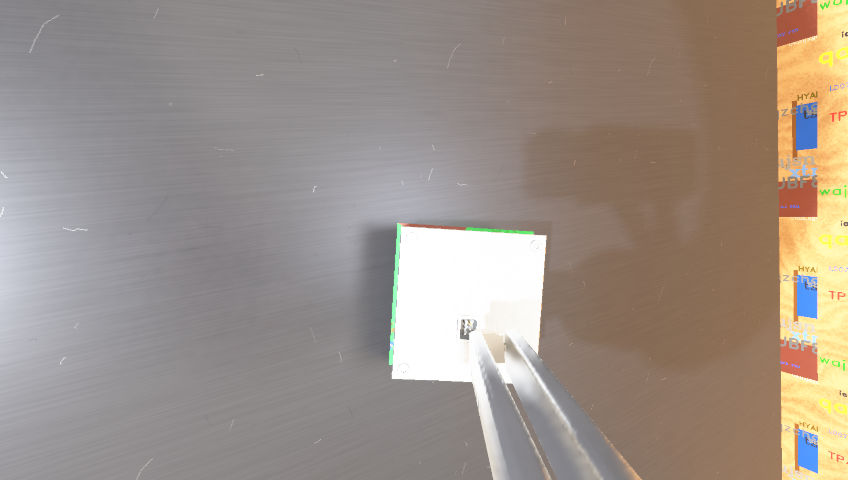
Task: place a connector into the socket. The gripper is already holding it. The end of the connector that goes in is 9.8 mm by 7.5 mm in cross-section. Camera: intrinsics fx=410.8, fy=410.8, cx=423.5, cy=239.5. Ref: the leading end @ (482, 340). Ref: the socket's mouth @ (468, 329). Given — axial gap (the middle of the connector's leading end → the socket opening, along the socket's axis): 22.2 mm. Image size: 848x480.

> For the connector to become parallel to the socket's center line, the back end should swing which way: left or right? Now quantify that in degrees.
2 degrees right
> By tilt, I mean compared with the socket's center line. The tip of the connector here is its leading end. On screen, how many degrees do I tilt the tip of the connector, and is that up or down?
8°, up
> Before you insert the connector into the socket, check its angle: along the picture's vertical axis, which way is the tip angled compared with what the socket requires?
Down
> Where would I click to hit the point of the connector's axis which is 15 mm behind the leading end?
(489, 345)
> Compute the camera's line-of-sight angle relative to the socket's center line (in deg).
17
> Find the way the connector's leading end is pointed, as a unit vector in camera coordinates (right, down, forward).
[-0.03, 0.11, 0.99]
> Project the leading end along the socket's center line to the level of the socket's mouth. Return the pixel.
(473, 328)
